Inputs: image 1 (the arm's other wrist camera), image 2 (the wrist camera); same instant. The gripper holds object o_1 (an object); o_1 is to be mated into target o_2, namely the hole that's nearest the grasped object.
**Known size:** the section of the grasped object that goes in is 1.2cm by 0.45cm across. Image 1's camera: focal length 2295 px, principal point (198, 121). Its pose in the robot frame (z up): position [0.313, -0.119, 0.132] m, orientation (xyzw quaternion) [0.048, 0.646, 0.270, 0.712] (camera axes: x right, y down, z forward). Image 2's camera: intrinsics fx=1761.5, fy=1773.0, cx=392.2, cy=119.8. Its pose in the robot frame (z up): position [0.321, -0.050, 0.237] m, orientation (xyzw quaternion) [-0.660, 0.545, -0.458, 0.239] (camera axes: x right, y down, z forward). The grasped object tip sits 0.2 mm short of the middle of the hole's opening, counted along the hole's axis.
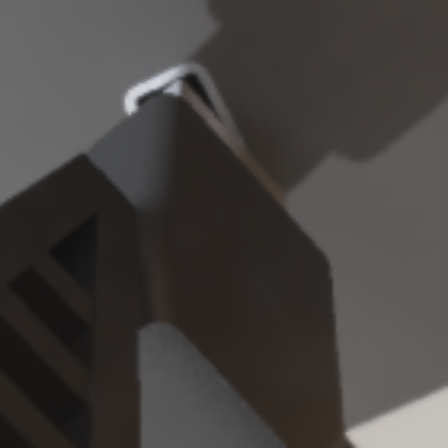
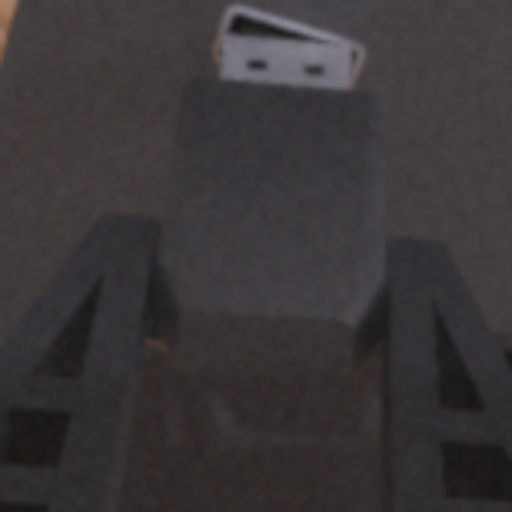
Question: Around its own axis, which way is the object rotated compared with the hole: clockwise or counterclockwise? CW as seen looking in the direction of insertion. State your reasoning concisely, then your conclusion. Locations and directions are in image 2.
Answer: Across its tip, its midline runs from (223, 54) to (348, 65)
Matched to the hole, that would run from (225, 41) to (344, 78)
So it's rolled about 14° counterclockwise
Answer: Counterclockwise
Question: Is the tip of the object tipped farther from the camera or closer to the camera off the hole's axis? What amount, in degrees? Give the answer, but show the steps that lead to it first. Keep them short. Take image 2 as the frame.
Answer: If it were straight, the object would be seen about 28° from end-on
It's seen about 28° from end-on
Its tail end leans 28 - 28 = 0°
Answer: 0°
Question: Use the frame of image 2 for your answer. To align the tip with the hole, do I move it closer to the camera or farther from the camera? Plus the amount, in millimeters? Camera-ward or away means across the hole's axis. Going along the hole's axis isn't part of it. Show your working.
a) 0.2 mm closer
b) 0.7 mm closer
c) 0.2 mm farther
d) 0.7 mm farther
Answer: Image 2: tip at (285, 59), hole at (288, 53)
Image 1: tip at (211, 155), hole at (202, 158)
Let g be the gap along the axis, d the offset away from image 2's camera, and s the offset to the right in image 2
s ≈ -0.2 mm
In image 2 it looks 0.7 mm out along the axis: 0.47 g + 0.88 d = 0.7
In image 1 it looks -0.2 mm out along the axis: 0.34 g - 0.65 d - 0.68 s = -0.2
Solving: g = 0.3 mm, d = 0.7 mm
Answer: b
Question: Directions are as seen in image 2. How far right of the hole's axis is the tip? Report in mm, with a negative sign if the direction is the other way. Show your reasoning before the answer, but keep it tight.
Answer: Tip at (285, 59), hole at (288, 53)
Gap along the axis ≈ 0.2 mm
Pushed straight in, it lands at (285, 58)
Its miss has a component of 2.4 px left
Scale that way ≈ 10.44 px/mm
Offset = 2.4 / 10.44 = 0.2 mm
Answer: -0.2
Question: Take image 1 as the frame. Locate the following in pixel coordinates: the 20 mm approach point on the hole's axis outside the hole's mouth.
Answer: (197, 262)
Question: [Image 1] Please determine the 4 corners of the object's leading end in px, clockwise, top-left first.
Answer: (133, 114), (180, 76), (288, 196), (241, 233)
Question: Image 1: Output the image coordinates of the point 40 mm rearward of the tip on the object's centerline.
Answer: (199, 392)
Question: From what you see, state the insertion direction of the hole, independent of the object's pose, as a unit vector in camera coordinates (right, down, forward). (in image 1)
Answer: [0.02, -0.32, 0.95]
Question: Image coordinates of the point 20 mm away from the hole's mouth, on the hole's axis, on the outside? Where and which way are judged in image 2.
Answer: (280, 162)
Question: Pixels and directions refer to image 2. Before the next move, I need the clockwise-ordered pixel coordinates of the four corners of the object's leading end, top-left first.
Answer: (224, 33), (350, 44), (345, 85), (221, 75)
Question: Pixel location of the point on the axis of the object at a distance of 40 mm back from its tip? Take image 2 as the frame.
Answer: (268, 309)
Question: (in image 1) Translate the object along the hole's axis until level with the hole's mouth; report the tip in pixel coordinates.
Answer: (211, 155)
